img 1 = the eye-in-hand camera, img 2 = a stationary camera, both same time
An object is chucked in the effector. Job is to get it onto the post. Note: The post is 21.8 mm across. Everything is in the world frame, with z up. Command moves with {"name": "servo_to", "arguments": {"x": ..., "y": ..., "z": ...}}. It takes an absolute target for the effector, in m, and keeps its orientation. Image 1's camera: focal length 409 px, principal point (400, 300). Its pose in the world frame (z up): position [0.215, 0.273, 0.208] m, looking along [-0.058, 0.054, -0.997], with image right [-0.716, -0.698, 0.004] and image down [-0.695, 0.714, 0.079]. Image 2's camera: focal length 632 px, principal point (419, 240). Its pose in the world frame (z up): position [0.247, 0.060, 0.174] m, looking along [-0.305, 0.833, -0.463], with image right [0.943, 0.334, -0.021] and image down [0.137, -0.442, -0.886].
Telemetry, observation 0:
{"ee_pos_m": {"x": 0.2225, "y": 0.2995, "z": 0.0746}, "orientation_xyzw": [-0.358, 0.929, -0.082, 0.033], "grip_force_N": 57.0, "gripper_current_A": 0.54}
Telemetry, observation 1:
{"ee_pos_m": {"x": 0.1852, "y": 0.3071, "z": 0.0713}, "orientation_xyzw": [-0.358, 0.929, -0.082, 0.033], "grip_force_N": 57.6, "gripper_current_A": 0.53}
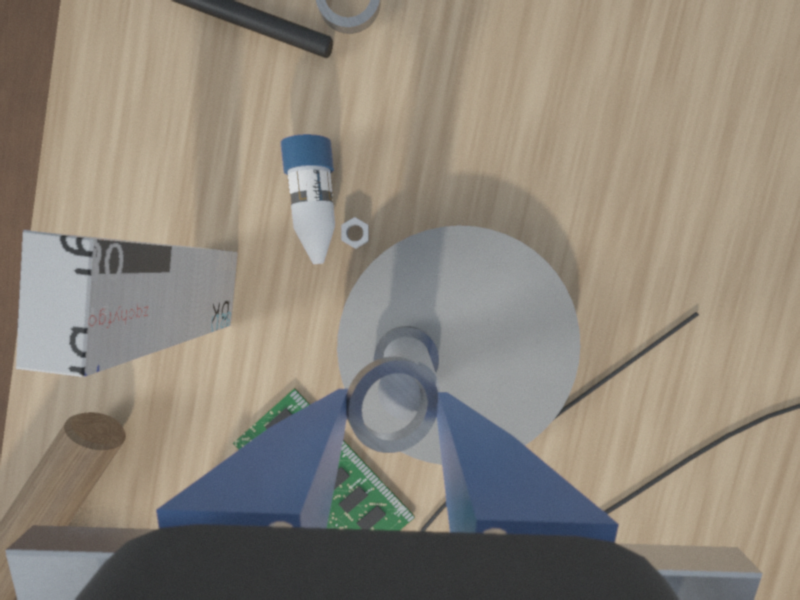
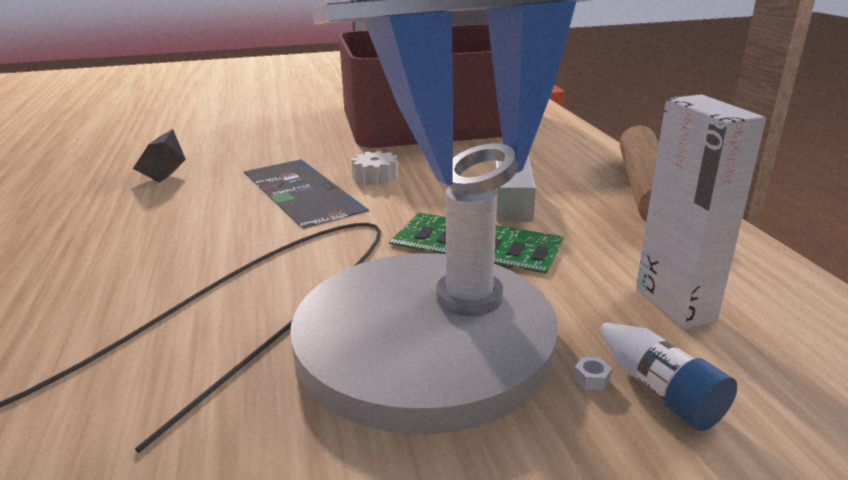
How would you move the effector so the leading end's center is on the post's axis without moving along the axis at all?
{"name": "servo_to", "arguments": {"x": 0.1817, "y": 0.3013, "z": 0.0713}}
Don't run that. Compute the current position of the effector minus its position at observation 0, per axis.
{"x": -0.0373, "y": 0.0076, "z": -0.0033}
